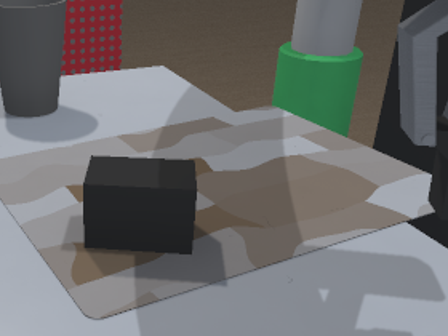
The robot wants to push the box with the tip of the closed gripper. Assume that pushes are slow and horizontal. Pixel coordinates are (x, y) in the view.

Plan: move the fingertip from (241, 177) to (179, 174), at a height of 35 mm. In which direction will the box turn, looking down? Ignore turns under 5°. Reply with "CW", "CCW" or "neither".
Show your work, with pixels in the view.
In the view, it goes mostly left.
The center of mass is at (139, 203). Projected to the push's height, it's at (140, 183).
The push's line passes above the center of mass.
Pushing left, above the center of mass, turns it counterclockwise.
Answer: CCW
